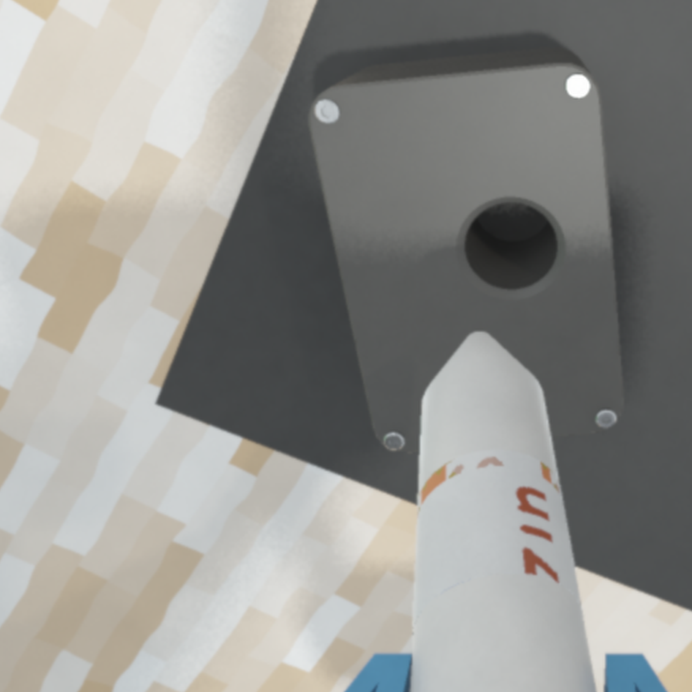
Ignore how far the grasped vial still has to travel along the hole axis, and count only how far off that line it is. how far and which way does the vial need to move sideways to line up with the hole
5.5 mm right
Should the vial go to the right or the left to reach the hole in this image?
The right
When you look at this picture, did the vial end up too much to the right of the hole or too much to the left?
left
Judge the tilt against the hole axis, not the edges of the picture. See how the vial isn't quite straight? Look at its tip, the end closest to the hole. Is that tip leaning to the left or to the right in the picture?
Left
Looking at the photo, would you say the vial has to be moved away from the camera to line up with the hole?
No
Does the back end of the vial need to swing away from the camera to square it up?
No
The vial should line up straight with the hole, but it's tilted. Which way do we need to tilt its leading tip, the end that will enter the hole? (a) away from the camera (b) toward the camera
a
